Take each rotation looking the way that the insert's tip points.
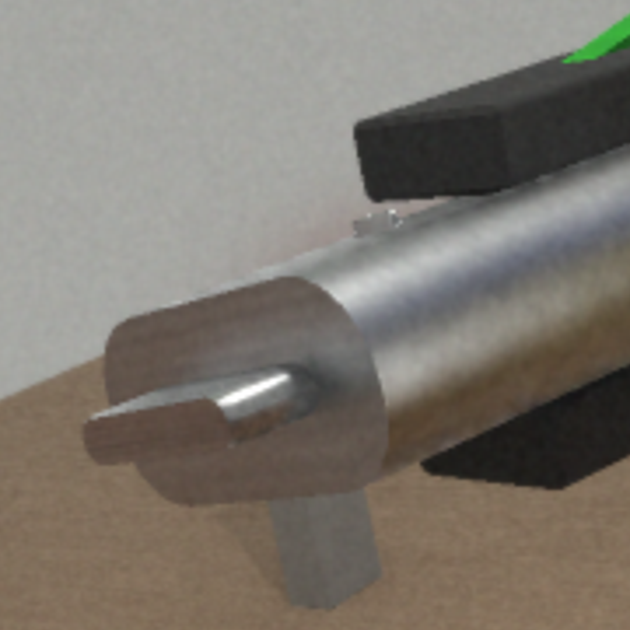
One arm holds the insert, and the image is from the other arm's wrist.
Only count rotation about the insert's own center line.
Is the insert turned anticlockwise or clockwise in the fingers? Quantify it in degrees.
8.8° clockwise
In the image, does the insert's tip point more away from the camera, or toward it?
Toward
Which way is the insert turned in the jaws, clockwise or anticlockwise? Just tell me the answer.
Clockwise
